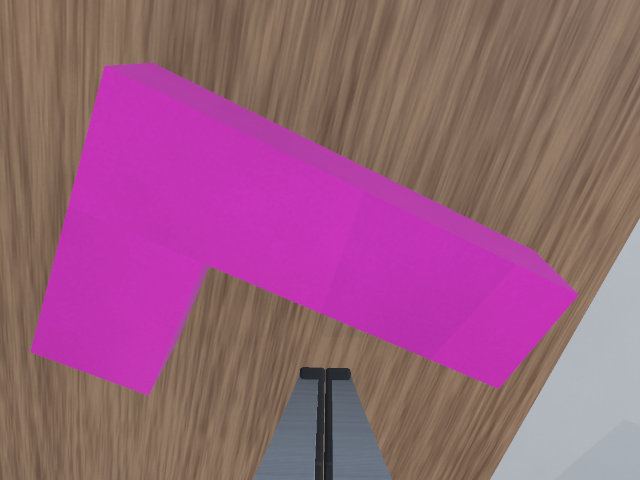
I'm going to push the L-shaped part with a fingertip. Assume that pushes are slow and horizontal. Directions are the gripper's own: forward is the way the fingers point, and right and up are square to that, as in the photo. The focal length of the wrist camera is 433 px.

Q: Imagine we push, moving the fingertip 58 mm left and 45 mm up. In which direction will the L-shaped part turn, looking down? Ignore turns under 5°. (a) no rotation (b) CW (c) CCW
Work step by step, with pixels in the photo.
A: The push goes from [325, 377] to [88, 225].
In the photo, it goes mostly left.
The center of mass is at [272, 247]. Projected to the push's height, it's at [275, 239].
The push's line passes below the center of mass.
Pushing left, below the center of mass, turns it clockwise.
Answer: b

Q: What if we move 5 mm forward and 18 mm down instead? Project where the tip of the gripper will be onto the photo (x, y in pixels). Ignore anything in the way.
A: [324, 411]

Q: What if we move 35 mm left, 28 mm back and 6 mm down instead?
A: [170, 476]
